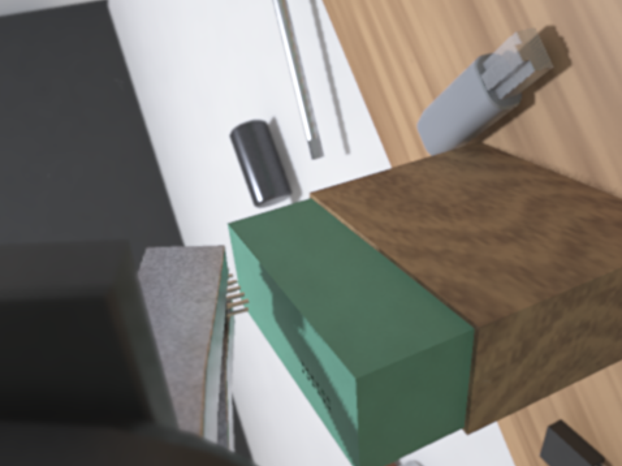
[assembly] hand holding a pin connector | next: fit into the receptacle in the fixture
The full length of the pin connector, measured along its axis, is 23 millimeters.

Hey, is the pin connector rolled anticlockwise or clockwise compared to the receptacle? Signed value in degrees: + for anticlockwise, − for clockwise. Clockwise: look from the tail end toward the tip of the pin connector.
-8

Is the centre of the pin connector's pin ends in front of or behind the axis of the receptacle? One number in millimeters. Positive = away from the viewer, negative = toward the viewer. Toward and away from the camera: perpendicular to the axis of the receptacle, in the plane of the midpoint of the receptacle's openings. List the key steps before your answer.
Tip at (238, 288), receptacle at (315, 385)
Gap along the axis ≈ 7.1 mm
Pushed straight in, it lands at (265, 279)
Its miss has a component of 9.8 px away from the viewer
Scale that way ≈ 1.14 px/mm
Offset = 9.8 / 1.14 = 8.6 mm
Final answer: 8.6

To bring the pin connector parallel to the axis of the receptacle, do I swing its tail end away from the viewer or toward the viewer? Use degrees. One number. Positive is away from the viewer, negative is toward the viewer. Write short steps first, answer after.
Tip at (238, 288)
10 mm back along its center line: (198, 298)
If it were straight, that would be at (198, 302)
The difference has a component of 0.7 px toward the viewer
At about 0.73 px/mm, that's 0.7 / 0.73 = 1.0 mm
Its tail end leans asin(1.0 / 10) = 6° that way, so its tip points away from the viewer
Final answer: 6

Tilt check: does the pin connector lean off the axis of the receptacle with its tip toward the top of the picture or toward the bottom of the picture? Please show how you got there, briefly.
Tip at (238, 288)
10 mm back along its center line: (198, 298)
If it were straight, that would be at (198, 302)
The difference has a component of 3.6 px toward the top of the picture
At about 4.26 px/mm, that's 3.6 / 4.26 = 0.8 mm
Its tail end leans asin(0.8 / 10) = 5° that way, so its tip points toward the bottom of the picture
Final answer: Down
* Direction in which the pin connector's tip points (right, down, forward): [0.91, -0.20, 0.36]
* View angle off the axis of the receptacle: 74°
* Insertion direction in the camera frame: [0.91, -0.30, 0.29]
